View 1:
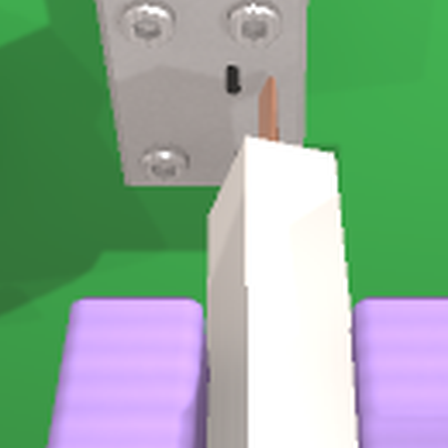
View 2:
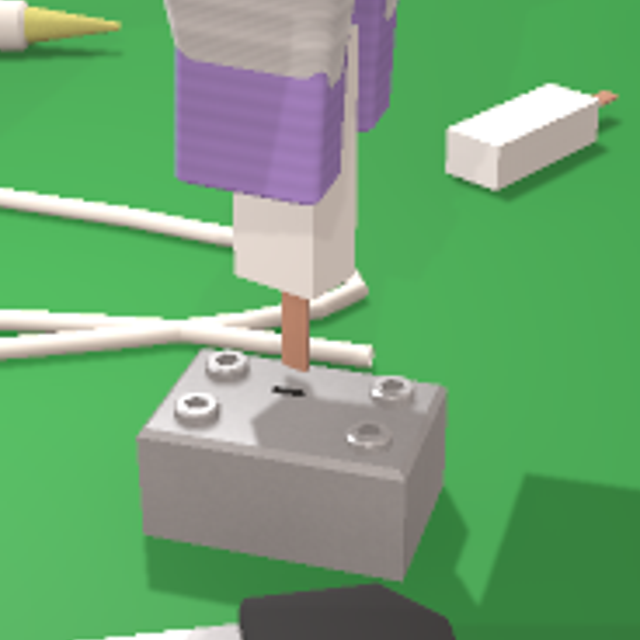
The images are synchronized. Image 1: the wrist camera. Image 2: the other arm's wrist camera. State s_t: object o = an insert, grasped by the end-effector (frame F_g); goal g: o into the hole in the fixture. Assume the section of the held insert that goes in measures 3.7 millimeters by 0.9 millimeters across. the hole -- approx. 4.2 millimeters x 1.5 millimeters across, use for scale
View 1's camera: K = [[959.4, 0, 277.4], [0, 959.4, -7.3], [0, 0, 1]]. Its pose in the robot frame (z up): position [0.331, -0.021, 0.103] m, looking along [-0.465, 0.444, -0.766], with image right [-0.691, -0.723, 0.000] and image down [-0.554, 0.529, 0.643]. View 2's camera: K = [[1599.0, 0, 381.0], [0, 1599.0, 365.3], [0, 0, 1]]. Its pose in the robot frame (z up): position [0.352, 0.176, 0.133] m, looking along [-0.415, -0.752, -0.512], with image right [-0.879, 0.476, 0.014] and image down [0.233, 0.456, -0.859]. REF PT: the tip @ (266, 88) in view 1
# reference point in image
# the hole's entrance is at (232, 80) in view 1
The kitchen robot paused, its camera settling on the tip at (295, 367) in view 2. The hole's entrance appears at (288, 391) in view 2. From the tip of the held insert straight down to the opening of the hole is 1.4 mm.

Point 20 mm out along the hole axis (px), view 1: (224, 246)
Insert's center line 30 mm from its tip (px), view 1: (276, 370)
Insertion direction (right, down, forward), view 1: [0.00, -0.64, 0.77]
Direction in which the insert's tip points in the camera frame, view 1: [-0.03, -0.64, 0.77]
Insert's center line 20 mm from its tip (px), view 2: (294, 212)
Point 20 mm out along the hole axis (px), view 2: (285, 239)
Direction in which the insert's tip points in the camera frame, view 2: [-0.02, 0.87, 0.48]
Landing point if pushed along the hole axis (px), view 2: (295, 376)
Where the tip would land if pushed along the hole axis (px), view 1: (267, 79)
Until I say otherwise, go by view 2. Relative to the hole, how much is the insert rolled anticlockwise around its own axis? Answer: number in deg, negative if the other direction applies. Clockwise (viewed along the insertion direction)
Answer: -19
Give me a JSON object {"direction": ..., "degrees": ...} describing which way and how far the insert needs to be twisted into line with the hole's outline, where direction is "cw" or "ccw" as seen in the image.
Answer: {"direction": "ccw", "degrees": 19}
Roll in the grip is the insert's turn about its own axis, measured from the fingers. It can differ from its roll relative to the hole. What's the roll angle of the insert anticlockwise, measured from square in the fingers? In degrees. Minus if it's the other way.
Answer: -19
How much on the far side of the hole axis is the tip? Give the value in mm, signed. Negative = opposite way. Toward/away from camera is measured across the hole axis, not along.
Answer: 3
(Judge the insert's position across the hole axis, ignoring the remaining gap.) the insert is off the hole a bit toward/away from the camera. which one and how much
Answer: away, 3 mm
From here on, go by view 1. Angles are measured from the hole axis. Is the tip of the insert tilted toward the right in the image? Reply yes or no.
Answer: no
